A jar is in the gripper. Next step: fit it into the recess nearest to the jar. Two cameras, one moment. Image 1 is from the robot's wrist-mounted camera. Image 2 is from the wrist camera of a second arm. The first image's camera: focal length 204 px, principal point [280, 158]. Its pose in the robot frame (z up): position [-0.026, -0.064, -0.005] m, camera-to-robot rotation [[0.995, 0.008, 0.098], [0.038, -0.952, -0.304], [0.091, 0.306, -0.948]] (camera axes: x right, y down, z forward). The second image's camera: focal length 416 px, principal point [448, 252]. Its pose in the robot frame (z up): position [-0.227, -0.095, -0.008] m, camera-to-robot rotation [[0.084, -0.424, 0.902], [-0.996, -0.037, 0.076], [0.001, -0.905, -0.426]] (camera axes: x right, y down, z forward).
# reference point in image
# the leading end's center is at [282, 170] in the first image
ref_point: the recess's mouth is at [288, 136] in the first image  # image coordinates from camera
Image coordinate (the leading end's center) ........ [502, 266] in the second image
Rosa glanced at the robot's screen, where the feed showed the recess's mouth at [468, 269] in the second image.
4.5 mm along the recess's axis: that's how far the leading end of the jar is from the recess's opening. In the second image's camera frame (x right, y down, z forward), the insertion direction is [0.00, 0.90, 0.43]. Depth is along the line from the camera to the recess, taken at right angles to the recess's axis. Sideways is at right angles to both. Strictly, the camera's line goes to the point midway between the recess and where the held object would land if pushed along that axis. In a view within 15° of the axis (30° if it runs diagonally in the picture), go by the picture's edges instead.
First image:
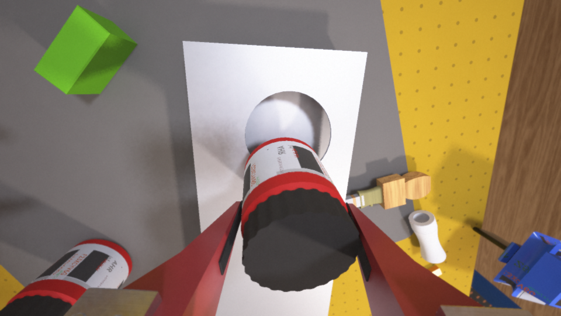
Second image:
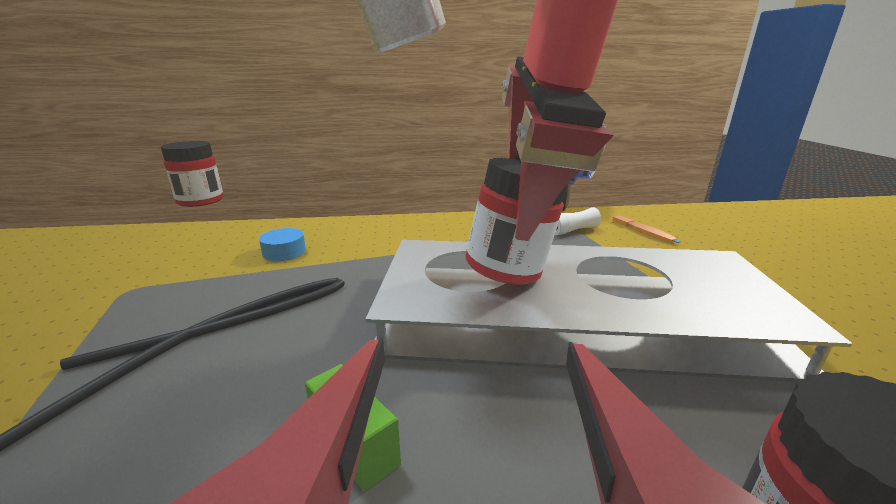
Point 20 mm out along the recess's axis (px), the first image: [294, 145]
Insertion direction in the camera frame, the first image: [-0.09, -0.31, 0.95]
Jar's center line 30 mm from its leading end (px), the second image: [515, 218]
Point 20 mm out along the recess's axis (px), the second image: [469, 238]
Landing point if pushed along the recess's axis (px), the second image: [502, 273]
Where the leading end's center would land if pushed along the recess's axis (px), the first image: [281, 168]
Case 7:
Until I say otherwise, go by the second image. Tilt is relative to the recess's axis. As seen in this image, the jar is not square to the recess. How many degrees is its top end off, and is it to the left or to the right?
11 degrees, to the right
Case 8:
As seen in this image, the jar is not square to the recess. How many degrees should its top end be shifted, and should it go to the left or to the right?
11 degrees, to the left
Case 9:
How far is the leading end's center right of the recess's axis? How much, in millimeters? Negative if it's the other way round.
20
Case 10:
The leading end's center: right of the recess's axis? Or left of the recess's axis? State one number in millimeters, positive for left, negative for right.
-20
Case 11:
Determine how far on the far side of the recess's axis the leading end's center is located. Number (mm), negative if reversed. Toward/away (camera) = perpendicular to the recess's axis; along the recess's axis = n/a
-3
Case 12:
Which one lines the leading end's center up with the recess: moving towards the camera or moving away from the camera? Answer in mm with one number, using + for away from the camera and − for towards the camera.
3
